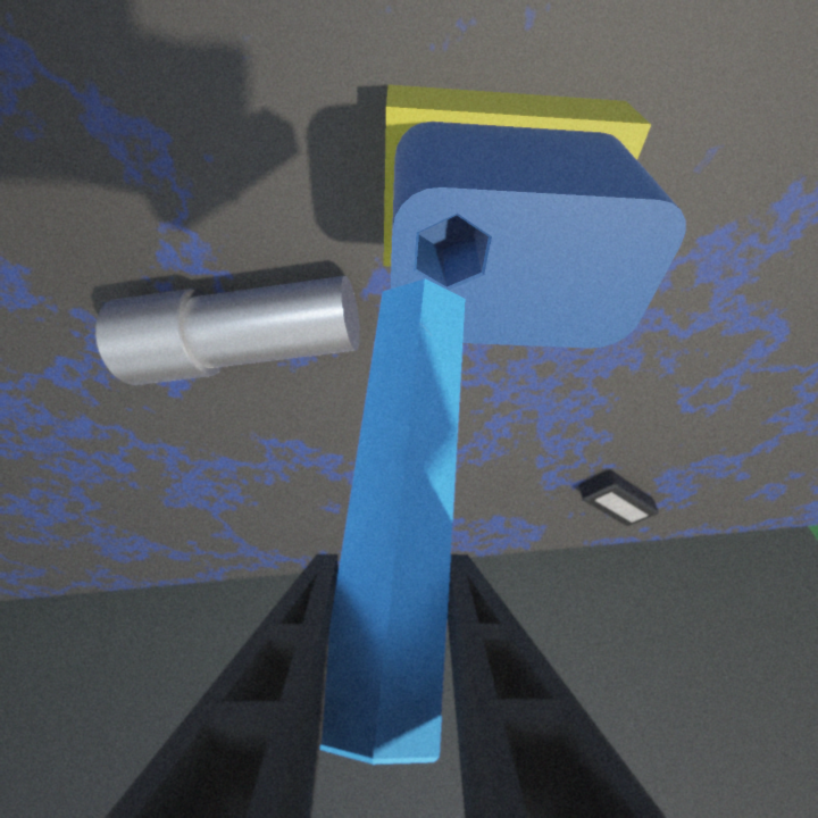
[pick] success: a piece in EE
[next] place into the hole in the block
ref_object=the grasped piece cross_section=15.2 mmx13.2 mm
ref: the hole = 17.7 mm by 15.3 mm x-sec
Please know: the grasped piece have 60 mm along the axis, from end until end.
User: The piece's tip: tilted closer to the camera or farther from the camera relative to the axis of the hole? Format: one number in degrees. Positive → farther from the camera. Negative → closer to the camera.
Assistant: -15

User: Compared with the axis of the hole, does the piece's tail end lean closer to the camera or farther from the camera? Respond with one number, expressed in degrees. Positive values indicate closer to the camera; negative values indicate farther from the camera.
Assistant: -15

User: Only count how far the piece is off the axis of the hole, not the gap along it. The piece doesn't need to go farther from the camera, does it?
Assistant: Yes, it does.

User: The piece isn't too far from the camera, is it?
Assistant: No, it isn't.

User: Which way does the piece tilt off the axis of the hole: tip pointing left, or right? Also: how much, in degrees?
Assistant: 8° right

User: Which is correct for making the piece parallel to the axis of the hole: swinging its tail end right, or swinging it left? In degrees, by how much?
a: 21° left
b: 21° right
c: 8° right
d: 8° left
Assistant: c

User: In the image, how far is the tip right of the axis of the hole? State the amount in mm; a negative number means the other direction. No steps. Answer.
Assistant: -6.4

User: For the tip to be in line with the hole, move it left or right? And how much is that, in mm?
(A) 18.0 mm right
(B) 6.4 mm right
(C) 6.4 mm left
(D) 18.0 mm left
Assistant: B

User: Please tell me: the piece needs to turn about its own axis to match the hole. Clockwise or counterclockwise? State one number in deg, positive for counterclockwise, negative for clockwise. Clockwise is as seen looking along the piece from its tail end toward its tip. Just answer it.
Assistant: -2

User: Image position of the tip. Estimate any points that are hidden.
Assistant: (422, 307)

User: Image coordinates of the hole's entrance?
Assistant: (451, 254)

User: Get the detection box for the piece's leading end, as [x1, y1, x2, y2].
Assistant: [386, 280, 461, 331]

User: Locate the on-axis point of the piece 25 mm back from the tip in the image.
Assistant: (408, 447)

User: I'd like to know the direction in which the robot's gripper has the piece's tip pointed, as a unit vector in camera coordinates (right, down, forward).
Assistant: [0.10, -0.89, 0.44]

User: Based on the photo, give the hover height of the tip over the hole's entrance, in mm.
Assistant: 31.0

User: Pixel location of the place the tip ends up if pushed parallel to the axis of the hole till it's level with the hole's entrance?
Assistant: (418, 219)

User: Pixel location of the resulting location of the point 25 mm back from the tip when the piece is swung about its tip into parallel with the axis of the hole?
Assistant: (428, 422)
